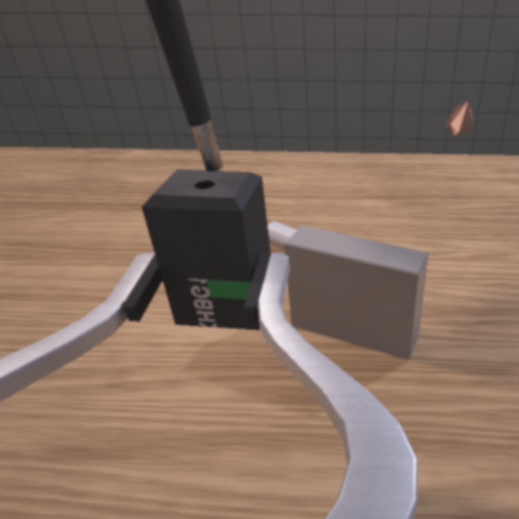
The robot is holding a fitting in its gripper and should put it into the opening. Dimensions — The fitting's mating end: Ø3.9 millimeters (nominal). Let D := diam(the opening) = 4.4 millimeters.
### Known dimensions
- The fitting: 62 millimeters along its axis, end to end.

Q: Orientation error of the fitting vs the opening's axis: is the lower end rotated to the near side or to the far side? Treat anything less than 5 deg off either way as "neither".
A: neither

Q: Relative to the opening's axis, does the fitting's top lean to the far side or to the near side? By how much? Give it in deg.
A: 0.4 deg to the near side

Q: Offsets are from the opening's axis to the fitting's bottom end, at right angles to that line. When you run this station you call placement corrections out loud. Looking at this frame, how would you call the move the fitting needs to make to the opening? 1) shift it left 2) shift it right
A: 1

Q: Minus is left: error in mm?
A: 2.7 mm

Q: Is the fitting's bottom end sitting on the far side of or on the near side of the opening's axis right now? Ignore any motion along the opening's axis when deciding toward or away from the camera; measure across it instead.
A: far side

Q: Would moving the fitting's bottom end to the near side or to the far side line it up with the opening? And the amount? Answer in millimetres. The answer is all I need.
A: 2.1 mm to the near side

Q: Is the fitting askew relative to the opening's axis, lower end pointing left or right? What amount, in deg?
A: 6.7 deg right

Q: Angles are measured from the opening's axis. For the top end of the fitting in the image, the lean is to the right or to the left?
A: left
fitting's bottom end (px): (214, 167)
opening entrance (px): (204, 184)
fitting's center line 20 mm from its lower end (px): (185, 72)
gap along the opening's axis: 2.7 mm
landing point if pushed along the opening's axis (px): (216, 179)
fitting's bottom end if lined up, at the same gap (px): (202, 173)
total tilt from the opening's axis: 6.7 deg
